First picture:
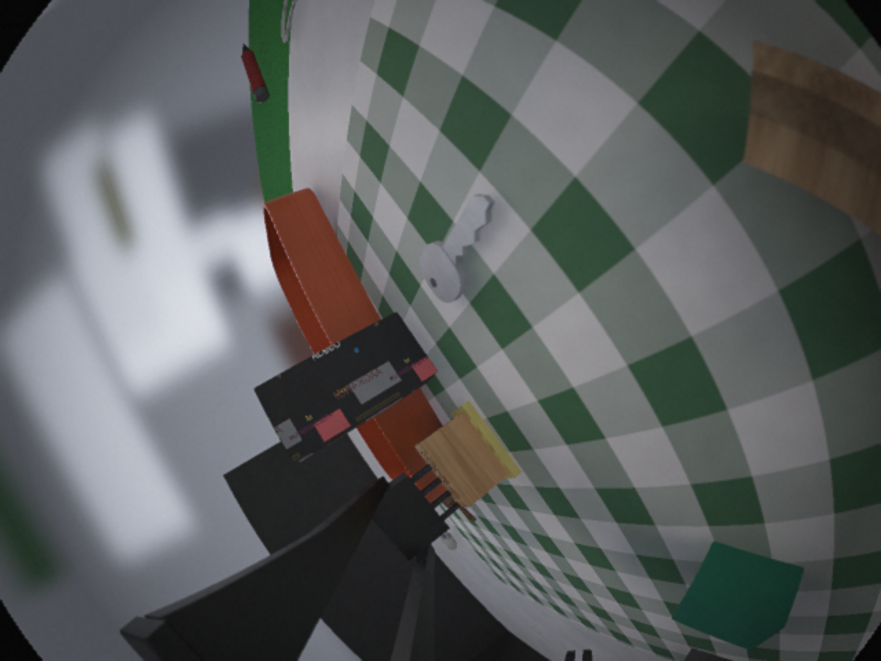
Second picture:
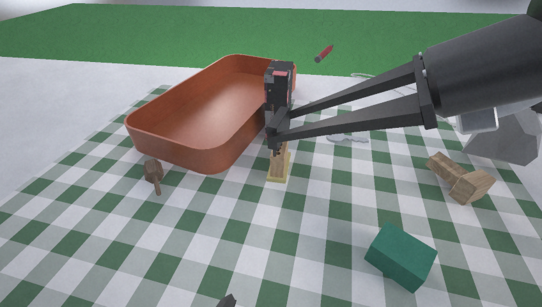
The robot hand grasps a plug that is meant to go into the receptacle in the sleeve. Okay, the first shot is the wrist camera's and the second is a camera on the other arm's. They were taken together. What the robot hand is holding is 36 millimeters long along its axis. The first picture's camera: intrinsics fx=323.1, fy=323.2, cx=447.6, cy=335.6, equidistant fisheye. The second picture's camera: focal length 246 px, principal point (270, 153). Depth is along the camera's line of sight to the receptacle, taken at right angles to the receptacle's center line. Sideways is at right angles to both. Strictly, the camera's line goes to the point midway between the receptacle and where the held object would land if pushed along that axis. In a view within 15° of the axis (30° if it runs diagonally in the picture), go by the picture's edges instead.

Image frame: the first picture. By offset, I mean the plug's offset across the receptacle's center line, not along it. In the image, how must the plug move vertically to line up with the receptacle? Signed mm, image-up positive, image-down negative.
+4.7 mm

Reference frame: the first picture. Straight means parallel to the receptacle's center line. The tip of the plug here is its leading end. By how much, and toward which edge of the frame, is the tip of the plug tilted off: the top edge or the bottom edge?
2° toward the top edge

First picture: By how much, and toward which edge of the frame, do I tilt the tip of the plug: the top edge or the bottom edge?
2° toward the bottom edge
